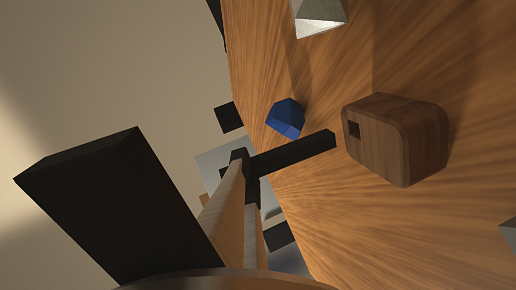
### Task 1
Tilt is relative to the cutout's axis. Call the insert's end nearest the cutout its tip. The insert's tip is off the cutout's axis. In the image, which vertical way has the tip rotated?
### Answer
Down
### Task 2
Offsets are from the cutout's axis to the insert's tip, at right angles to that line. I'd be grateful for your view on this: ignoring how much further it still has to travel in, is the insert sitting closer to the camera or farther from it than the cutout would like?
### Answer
farther
